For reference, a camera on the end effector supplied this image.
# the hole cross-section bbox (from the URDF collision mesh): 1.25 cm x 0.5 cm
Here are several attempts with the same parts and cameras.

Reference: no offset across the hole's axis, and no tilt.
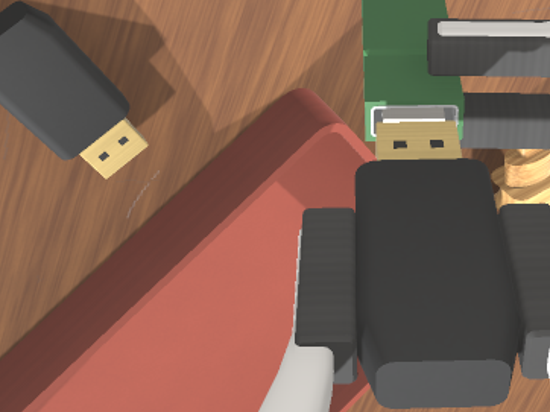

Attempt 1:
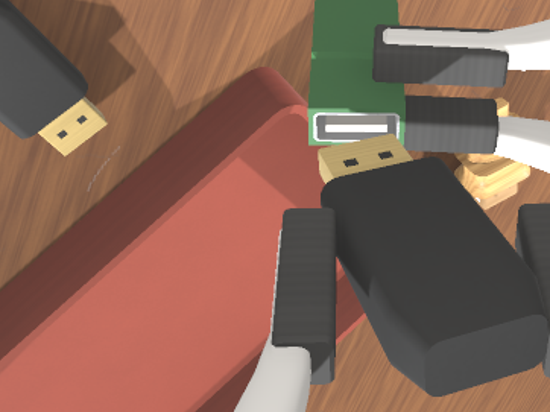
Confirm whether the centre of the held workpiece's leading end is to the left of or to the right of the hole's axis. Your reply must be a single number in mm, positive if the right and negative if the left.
0.0
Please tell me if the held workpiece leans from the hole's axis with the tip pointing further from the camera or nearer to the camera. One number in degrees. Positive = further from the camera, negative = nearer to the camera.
12
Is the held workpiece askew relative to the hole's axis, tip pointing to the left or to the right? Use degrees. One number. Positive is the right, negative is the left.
-18
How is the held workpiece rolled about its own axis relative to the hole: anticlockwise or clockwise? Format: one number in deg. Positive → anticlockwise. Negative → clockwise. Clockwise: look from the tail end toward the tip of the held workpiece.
2
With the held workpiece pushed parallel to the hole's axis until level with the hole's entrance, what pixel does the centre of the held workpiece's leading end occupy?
(356, 127)
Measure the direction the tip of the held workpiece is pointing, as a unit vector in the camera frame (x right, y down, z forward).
[-0.33, -0.39, 0.86]
